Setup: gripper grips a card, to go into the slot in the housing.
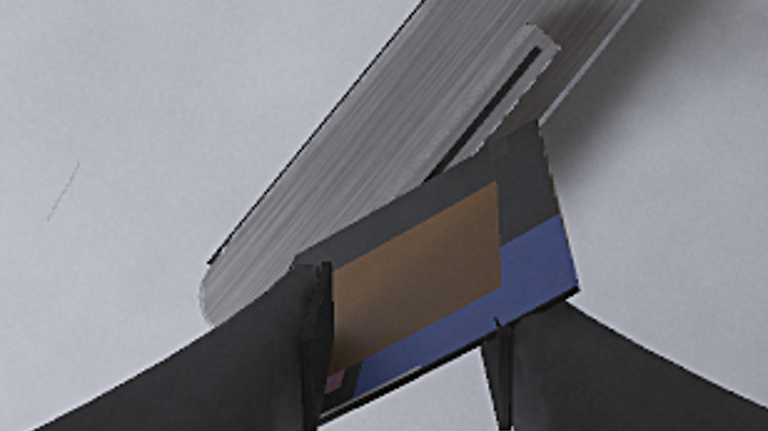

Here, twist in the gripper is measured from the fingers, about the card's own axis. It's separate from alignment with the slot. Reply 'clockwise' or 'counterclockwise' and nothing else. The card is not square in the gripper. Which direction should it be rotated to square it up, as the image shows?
clockwise
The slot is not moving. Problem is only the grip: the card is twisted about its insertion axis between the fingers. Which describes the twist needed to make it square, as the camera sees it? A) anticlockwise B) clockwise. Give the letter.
B
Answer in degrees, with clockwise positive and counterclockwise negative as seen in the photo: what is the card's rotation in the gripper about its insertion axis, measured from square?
-31°
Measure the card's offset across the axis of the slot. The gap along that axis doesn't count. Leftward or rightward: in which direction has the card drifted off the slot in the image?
Leftward
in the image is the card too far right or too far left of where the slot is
too far left
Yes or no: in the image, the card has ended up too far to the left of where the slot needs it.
Yes
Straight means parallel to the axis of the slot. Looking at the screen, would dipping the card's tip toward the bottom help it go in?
Yes
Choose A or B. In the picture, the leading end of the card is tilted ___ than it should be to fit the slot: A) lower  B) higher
B
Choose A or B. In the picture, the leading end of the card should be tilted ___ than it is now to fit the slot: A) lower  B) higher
A
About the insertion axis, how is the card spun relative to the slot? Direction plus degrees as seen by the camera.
CW 19°
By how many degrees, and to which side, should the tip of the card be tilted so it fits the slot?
5° to the left
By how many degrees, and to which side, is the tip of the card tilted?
5° to the right
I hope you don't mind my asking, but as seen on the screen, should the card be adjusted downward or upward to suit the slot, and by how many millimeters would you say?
Upward, 6 mm
